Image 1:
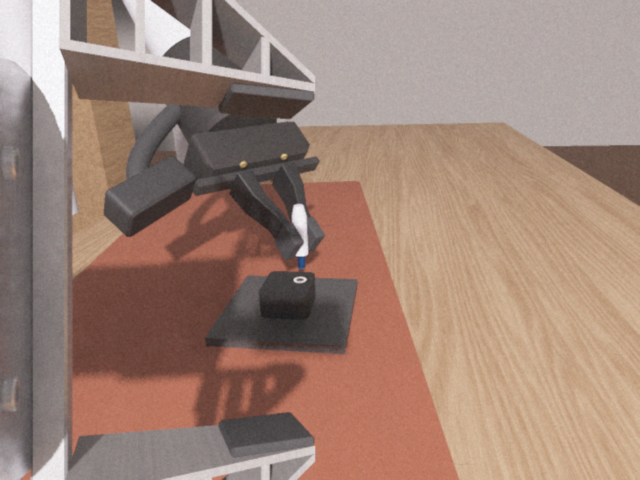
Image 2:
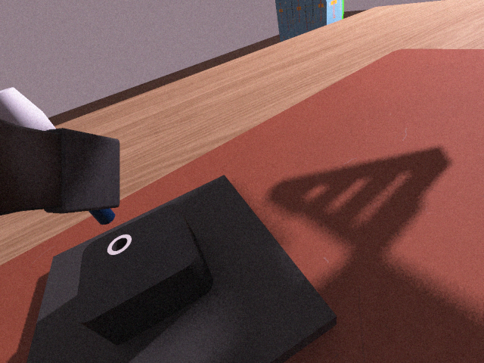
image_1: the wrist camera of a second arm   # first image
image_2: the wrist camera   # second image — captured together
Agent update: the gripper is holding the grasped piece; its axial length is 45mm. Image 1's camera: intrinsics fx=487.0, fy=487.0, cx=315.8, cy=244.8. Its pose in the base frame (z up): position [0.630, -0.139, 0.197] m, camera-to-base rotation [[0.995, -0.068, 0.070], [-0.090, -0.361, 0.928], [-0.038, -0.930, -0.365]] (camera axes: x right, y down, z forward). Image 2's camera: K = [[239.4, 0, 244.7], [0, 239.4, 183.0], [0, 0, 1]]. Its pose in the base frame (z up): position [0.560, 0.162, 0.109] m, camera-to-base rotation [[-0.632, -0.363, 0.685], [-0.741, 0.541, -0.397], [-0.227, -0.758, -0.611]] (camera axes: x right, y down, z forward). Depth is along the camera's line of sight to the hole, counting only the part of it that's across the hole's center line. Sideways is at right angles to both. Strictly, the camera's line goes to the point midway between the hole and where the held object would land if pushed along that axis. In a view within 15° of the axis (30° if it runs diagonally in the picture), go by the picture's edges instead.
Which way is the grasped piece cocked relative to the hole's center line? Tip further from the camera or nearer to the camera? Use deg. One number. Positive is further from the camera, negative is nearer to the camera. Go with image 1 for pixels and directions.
0
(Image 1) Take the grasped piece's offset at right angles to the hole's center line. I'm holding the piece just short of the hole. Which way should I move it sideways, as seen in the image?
Left.
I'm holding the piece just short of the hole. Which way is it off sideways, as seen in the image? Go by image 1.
Right.
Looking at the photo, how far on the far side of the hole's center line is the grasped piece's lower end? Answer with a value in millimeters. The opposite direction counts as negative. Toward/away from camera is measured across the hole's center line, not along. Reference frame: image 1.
-2.2
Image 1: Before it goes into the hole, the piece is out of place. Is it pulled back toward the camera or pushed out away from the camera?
Pulled back
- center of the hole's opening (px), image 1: (300, 279)
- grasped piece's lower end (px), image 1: (301, 268)
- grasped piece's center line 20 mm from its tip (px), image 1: (300, 241)
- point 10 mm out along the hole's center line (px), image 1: (299, 266)
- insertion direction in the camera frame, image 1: [0.04, 0.93, 0.37]
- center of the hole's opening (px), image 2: (119, 244)
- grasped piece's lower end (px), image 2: (108, 220)
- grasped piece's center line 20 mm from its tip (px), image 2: (70, 175)
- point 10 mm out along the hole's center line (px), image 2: (103, 226)
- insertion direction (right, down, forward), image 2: [0.23, 0.76, 0.61]
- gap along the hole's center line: 10.0 mm
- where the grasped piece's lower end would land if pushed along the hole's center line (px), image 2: (124, 238)
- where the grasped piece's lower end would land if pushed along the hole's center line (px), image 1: (302, 281)
